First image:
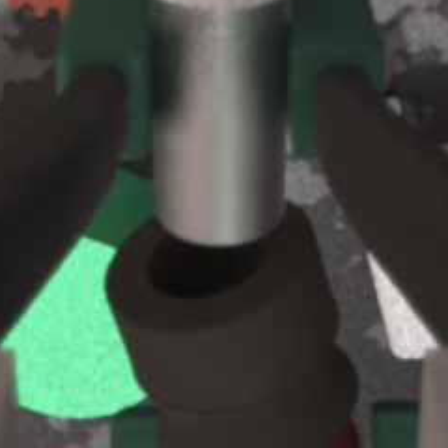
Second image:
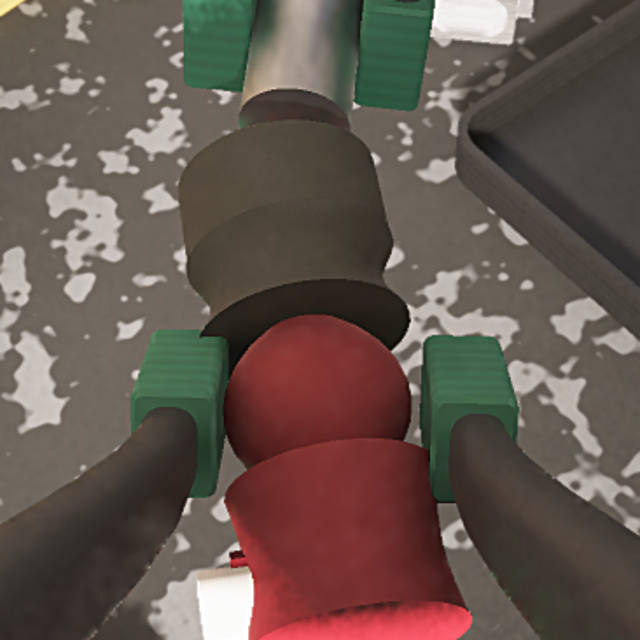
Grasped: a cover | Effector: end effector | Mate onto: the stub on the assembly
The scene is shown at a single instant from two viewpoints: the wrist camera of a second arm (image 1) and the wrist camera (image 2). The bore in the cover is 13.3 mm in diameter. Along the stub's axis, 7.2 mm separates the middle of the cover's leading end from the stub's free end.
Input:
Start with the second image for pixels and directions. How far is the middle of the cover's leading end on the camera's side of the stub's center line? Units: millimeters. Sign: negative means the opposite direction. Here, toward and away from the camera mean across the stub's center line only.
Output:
-1.3
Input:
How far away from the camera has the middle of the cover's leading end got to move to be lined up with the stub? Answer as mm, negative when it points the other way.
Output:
-1.3
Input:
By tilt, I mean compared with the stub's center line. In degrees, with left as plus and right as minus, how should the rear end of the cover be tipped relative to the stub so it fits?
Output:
+15°
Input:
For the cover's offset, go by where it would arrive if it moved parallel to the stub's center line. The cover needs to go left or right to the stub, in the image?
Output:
Right
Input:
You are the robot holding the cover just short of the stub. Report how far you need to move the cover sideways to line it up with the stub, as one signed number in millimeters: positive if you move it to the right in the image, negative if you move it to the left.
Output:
+1.2 mm
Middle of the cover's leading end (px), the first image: (207, 255)
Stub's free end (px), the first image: (220, 205)
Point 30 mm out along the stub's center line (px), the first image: (220, 429)
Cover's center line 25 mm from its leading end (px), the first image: (265, 430)
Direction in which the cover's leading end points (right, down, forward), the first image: [-0.25, -0.86, -0.45]
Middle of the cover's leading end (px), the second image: (276, 180)
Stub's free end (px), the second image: (294, 125)
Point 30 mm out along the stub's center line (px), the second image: (264, 351)
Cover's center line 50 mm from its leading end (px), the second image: (352, 604)
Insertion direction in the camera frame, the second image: [0.10, -0.85, 0.52]
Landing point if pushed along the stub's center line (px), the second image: (283, 130)
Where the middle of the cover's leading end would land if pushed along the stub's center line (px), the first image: (207, 198)
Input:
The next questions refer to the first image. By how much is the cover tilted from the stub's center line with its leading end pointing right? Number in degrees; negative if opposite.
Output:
-15
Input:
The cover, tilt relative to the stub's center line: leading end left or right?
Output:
Left
